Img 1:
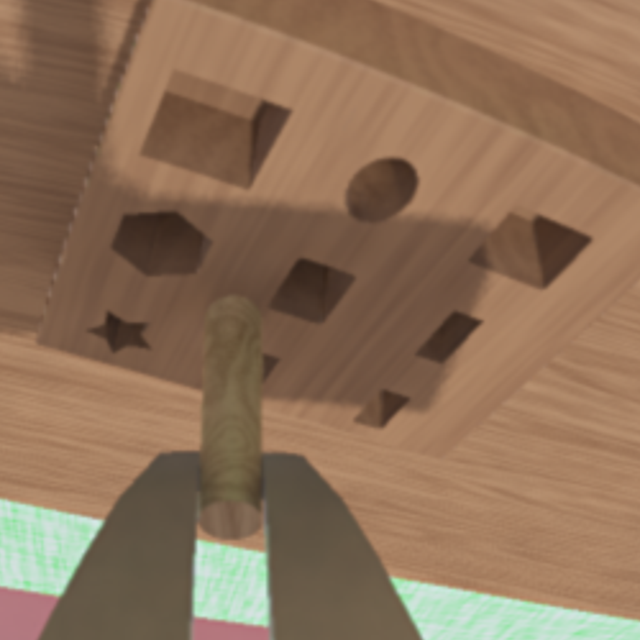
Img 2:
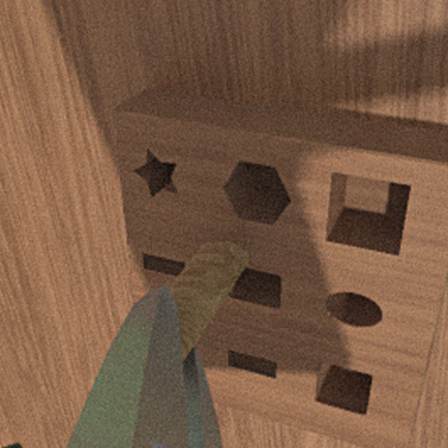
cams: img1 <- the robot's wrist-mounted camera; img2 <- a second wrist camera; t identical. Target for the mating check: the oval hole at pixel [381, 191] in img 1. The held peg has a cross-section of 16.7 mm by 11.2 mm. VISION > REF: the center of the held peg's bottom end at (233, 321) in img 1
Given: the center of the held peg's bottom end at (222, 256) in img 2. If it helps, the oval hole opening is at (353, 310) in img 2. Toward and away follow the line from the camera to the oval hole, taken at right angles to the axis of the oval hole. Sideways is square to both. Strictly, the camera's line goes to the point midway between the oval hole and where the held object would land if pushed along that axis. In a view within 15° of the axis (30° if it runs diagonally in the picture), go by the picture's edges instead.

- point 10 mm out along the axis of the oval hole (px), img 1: (379, 232)
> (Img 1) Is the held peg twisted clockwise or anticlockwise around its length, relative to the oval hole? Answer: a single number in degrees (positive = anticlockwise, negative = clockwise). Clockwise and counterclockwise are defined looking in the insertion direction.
18.2
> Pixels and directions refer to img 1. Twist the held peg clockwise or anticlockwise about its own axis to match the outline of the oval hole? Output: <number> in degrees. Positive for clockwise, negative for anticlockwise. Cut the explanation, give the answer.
18.2
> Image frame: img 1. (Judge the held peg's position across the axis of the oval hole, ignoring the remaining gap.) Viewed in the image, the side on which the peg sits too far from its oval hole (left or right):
Left
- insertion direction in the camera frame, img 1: [0.06, -0.86, 0.50]
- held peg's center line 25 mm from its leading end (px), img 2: (185, 310)
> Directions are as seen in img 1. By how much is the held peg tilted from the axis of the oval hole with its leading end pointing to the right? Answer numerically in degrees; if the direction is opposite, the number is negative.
-5.5
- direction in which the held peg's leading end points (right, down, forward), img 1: [-0.03, -0.89, 0.46]
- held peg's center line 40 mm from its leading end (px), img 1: (230, 507)
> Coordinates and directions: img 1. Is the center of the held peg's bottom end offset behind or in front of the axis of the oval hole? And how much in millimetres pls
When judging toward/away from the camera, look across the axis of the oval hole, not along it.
behind, 31.9 mm
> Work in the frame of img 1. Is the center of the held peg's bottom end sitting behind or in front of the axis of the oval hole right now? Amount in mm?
behind, 31.9 mm
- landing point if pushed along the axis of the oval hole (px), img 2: (232, 245)
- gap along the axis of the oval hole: 7.1 mm
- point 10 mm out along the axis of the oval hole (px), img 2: (344, 329)
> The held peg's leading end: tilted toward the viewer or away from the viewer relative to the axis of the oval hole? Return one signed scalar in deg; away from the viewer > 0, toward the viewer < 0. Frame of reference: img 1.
-2.1
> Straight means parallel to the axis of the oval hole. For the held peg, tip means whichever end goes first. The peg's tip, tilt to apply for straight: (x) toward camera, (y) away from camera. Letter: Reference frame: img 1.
y
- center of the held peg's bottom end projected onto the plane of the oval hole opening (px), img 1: (237, 293)
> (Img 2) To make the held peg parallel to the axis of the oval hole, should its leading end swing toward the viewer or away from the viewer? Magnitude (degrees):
away, 5.5 degrees
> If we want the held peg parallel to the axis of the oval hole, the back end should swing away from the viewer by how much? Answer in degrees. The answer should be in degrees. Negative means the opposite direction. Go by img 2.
-5.5
